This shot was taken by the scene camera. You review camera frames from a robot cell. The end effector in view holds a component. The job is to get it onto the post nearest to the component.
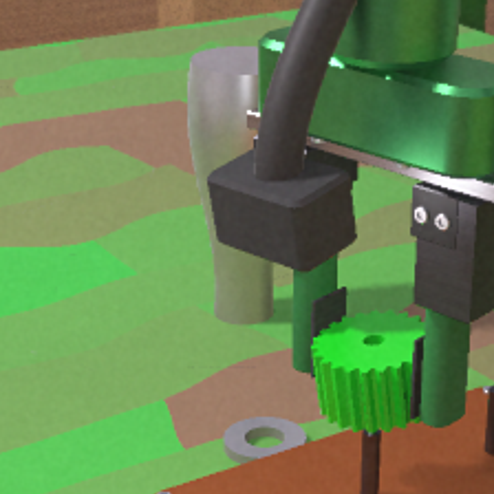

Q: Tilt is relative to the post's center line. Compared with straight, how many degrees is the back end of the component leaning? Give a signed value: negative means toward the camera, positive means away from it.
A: -3°
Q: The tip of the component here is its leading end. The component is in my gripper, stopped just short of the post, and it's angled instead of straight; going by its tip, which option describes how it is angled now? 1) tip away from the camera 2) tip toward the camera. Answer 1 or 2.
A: 1
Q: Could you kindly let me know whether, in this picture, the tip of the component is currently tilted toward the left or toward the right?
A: The tip is tilted toward the right.
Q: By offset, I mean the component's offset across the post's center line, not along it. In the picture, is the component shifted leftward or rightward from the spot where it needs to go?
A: It's shifted rightward.
